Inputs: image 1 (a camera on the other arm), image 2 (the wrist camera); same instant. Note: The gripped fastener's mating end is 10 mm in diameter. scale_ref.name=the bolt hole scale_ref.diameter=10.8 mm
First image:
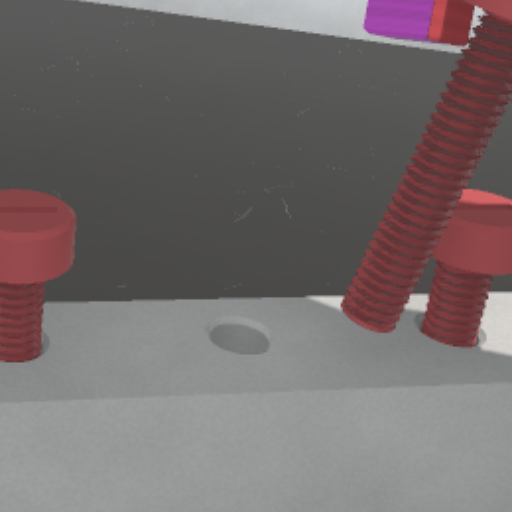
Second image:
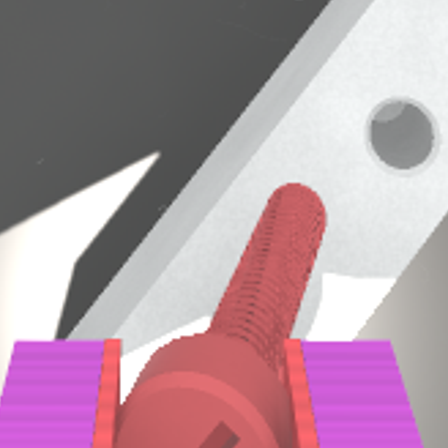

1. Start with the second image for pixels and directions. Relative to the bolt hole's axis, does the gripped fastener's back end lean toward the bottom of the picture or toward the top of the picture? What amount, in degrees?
7° down
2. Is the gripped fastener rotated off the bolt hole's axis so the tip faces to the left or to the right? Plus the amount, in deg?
11° right
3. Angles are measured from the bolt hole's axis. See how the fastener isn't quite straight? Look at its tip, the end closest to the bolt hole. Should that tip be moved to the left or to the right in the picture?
Left
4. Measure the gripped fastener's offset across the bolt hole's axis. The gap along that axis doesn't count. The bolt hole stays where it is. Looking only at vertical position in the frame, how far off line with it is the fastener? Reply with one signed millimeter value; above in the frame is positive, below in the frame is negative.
-10 mm
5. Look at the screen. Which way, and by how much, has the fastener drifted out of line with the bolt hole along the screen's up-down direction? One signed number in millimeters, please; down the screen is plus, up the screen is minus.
+10 mm
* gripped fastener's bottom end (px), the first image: [366, 317]
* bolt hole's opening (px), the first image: [240, 334]
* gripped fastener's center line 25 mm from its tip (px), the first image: [428, 192]
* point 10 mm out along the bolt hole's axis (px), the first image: [247, 286]
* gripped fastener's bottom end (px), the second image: [297, 212]
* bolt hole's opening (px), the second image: [402, 136]
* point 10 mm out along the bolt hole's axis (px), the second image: [409, 150]
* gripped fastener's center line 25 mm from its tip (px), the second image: [267, 287]
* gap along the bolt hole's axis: 8 mm
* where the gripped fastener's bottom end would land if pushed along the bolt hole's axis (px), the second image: [296, 199]
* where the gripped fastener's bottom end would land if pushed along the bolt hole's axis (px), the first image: [358, 354]
